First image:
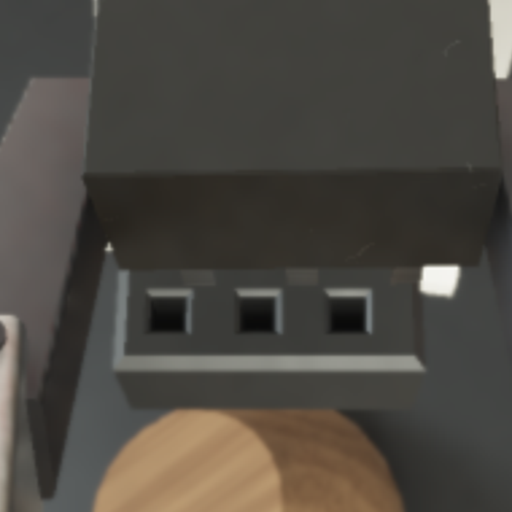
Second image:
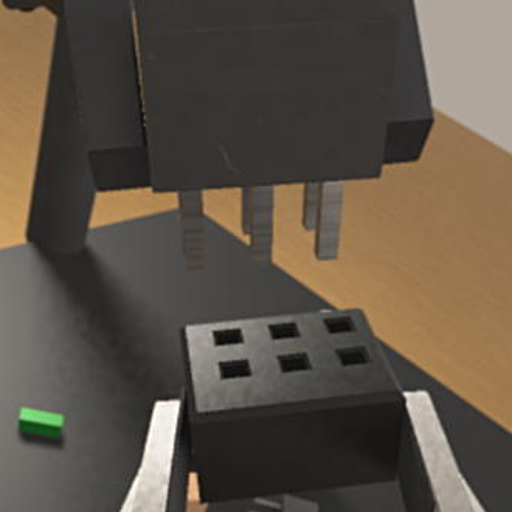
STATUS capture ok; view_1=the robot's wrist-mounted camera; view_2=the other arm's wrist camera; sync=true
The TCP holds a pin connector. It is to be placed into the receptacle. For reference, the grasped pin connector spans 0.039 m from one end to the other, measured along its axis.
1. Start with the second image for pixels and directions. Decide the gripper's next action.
Move the pin connector 6.1 mm right and 1.3 mm closer to the camera. Then guide it straight in.

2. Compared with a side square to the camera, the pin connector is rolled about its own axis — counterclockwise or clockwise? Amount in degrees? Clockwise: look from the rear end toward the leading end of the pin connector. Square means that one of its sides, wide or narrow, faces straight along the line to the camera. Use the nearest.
8° counterclockwise

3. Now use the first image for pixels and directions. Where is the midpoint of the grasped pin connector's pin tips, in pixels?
(302, 223)

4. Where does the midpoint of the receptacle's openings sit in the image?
(258, 269)

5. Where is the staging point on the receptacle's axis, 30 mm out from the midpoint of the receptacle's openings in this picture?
(251, 177)

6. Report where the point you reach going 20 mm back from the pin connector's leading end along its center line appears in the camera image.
(297, 145)

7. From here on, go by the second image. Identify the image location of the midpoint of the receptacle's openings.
(288, 346)

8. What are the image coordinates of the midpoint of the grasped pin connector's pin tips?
(256, 245)

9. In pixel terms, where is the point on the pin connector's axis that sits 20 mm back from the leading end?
(256, 134)

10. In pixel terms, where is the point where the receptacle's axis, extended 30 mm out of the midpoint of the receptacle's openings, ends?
(288, 203)

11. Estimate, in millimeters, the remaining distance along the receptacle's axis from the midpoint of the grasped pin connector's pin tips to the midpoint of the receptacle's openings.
21.8 mm

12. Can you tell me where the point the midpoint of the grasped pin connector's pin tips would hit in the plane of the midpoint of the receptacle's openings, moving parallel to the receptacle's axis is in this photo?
(259, 343)

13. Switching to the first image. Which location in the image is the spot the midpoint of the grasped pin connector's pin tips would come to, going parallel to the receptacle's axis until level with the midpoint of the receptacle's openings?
(301, 284)
